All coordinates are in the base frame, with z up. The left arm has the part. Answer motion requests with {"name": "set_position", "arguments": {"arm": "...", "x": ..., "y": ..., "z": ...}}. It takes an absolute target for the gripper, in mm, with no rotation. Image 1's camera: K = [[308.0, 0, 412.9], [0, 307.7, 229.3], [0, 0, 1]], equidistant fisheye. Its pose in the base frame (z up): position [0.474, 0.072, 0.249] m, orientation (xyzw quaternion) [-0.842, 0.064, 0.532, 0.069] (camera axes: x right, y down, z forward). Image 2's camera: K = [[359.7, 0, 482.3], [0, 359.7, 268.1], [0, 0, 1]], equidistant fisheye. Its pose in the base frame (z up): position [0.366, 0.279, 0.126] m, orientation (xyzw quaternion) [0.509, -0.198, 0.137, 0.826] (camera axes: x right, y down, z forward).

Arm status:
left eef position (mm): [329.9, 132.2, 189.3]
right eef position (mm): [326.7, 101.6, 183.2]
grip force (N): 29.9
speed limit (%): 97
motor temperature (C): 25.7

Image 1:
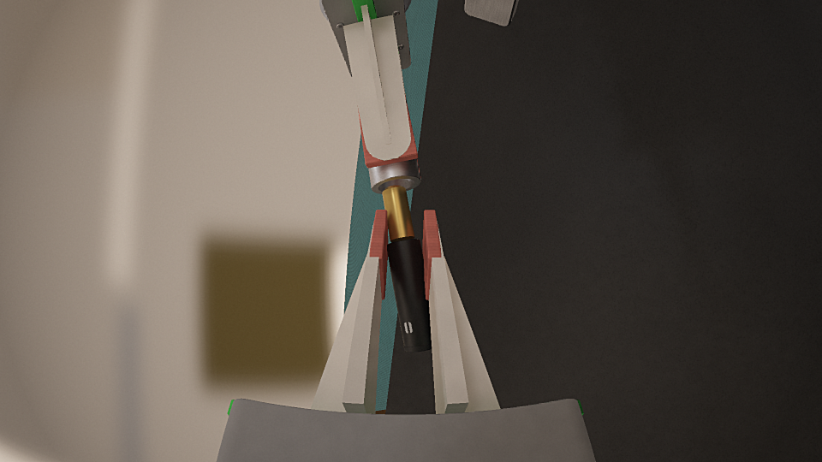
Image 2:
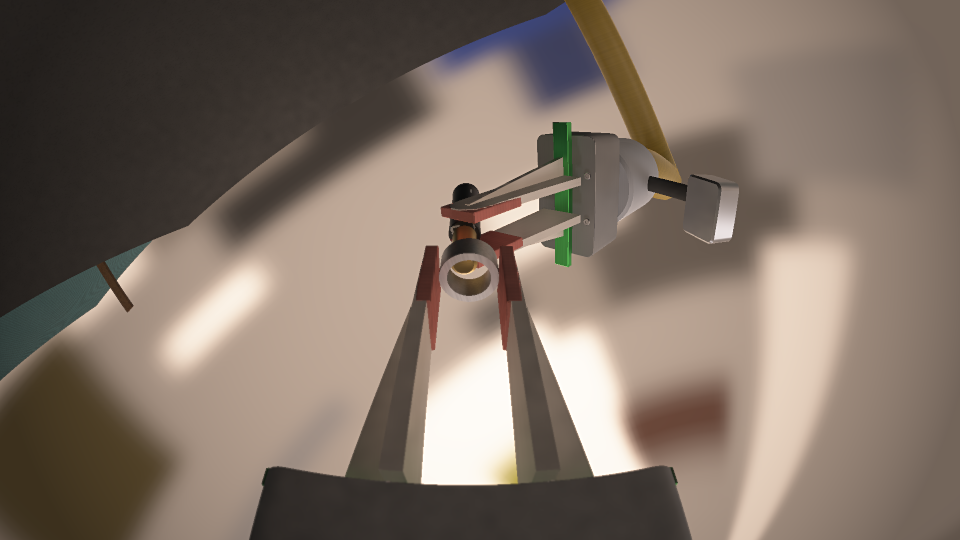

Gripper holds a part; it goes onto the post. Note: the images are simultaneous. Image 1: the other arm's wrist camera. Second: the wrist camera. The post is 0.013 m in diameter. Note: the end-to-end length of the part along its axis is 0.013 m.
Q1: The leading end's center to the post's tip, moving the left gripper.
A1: {"name": "set_position", "arguments": {"arm": "left", "x": 326.7, "y": 131.8, "z": 189.7}}

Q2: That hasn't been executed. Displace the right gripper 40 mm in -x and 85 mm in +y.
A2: {"name": "set_position", "arguments": {"arm": "right", "x": 286.7, "y": 186.6, "z": 183.2}}

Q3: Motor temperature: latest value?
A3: 25.7 C
